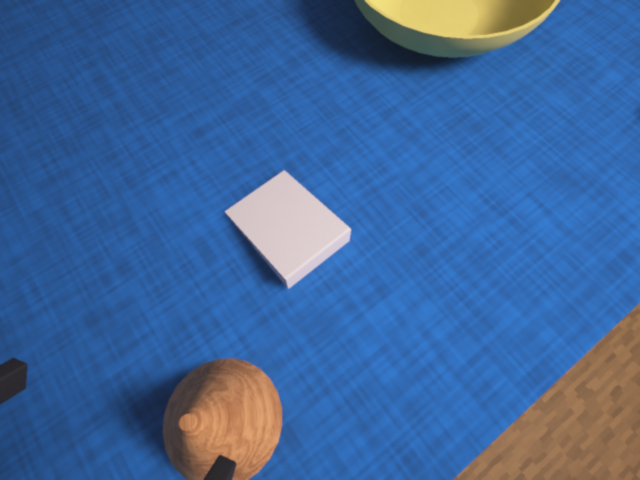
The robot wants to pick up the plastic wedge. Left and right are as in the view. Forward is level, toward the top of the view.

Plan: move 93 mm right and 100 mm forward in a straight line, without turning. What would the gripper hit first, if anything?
Nothing
